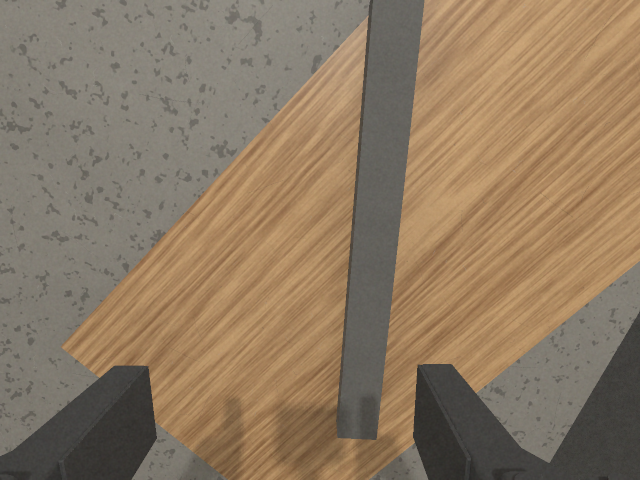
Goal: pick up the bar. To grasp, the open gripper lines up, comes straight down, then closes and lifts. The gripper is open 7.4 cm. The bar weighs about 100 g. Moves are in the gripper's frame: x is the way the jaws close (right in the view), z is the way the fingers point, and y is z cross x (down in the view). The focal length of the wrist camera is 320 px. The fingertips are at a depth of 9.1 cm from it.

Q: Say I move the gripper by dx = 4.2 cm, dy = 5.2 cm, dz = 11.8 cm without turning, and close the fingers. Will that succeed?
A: Yes

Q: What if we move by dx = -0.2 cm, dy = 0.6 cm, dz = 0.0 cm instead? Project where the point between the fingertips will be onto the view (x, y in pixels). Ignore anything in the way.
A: (276, 420)

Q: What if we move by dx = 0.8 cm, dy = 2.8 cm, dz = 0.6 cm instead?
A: (314, 465)

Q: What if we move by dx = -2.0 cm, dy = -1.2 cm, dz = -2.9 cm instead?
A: (161, 452)
